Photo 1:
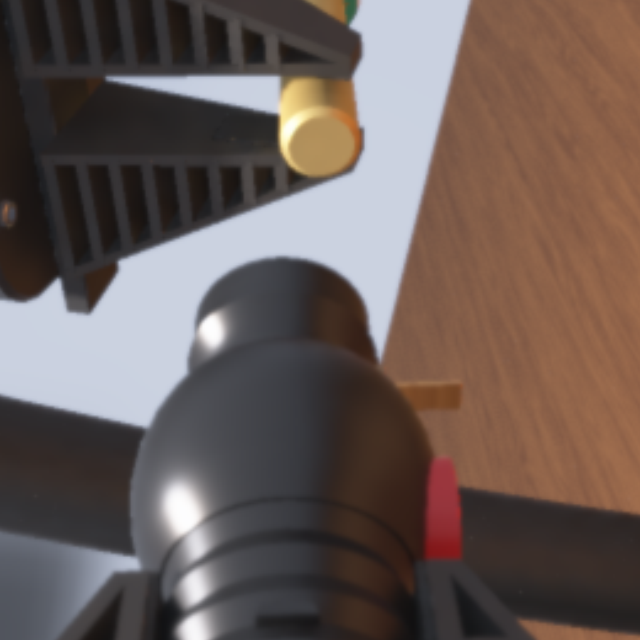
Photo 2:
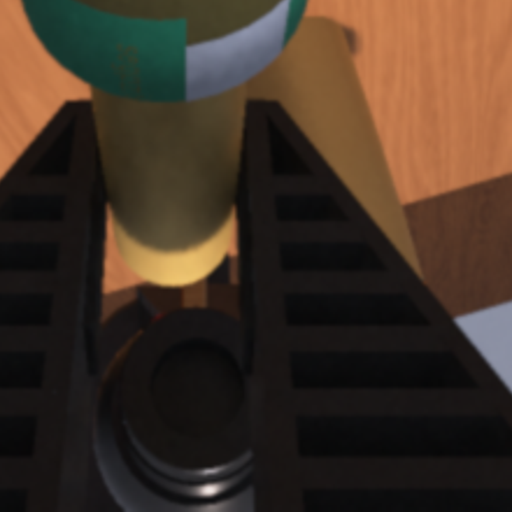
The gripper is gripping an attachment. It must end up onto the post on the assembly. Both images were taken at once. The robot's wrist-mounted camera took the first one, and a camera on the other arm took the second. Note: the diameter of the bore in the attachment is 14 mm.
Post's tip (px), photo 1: [321, 145]
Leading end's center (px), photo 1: [282, 326]
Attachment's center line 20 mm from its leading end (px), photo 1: [284, 428]
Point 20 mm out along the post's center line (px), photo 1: [326, 211]
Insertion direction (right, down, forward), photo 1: [-0.02, -0.63, 0.78]
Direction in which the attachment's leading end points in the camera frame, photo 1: [-0.02, -0.63, 0.78]
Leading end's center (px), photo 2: [197, 386]
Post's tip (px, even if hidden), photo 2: [172, 228]
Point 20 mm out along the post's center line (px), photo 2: [174, 276]
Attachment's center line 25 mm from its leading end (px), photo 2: [196, 416]
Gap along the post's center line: 52.5 mm
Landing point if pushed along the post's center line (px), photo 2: [201, 292]
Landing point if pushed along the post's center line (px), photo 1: [277, 131]

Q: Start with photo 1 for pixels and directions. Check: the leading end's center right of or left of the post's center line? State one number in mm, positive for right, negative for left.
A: -7.2

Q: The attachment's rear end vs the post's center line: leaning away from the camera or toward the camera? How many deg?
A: 0°

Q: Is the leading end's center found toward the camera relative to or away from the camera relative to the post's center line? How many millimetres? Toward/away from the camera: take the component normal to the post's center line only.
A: 3.2 mm toward
